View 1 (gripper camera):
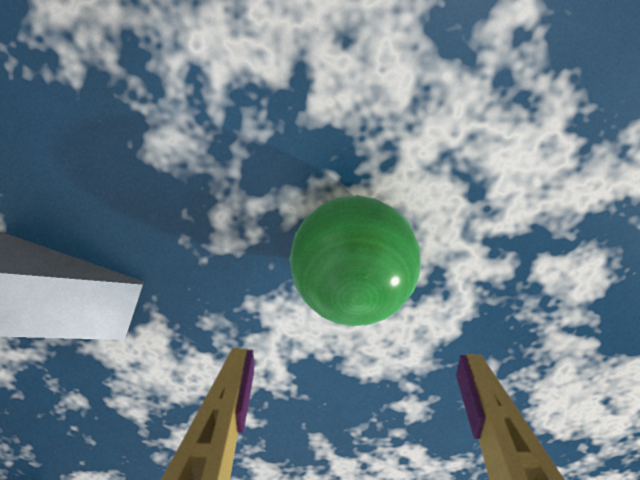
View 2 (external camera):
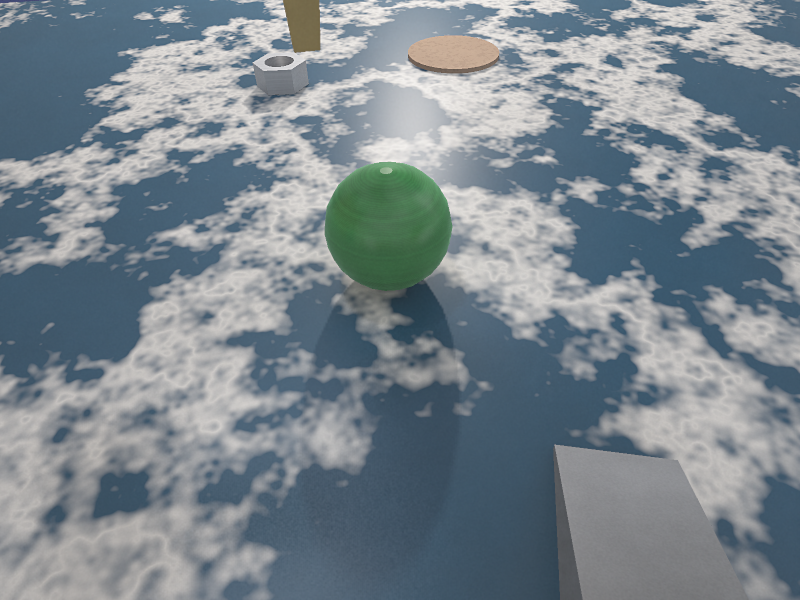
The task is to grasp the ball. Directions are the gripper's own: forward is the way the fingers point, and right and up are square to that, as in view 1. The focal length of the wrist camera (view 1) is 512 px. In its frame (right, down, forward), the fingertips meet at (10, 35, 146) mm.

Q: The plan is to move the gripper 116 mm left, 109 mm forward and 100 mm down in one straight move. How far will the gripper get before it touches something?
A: All the way

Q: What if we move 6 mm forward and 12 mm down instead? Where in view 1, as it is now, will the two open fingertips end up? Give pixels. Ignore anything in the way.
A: (258, 375) and (447, 380)

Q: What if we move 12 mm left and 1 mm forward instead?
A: (213, 354) and (414, 360)

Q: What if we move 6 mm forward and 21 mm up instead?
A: (253, 288) and (465, 293)
